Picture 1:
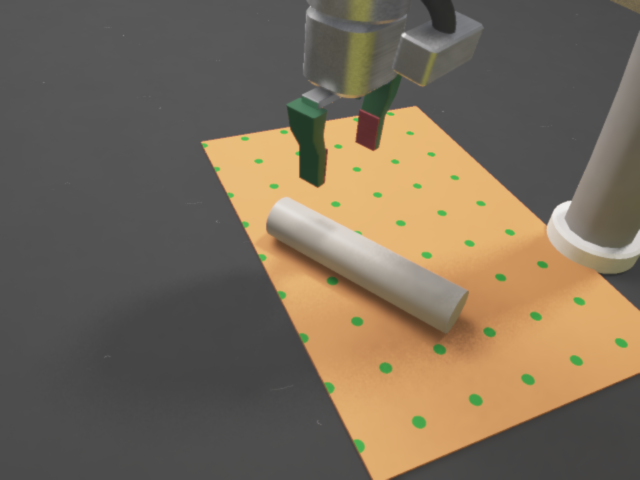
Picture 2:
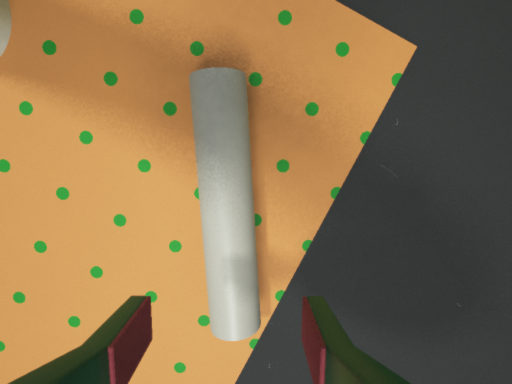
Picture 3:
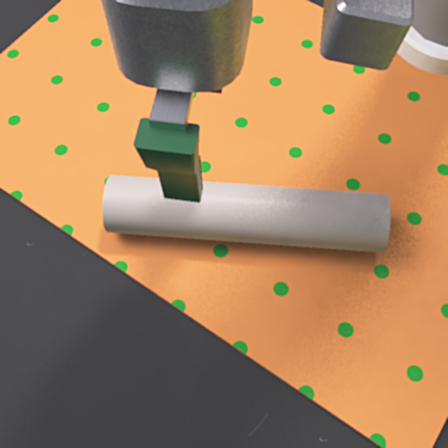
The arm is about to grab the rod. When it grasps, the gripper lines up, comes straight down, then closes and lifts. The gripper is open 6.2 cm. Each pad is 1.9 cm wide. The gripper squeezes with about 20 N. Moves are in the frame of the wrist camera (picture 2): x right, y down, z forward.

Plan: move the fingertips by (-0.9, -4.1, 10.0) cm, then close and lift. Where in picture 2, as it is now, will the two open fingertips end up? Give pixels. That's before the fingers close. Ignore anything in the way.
(189, 206) and (268, 206)

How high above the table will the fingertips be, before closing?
1.2 cm

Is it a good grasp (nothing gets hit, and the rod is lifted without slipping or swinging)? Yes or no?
Yes

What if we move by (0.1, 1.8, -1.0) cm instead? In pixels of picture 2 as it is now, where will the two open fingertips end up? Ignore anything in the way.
(143, 377) and (308, 377)

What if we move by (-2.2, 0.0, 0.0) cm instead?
(98, 317) and (248, 317)

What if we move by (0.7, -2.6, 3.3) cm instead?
(189, 239) and (304, 240)

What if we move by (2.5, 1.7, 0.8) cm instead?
(216, 348) and (355, 348)

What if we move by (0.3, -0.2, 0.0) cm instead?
(158, 312) and (307, 312)

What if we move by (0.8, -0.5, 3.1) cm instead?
(189, 281) and (306, 281)

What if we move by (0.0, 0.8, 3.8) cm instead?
(178, 299) and (290, 299)
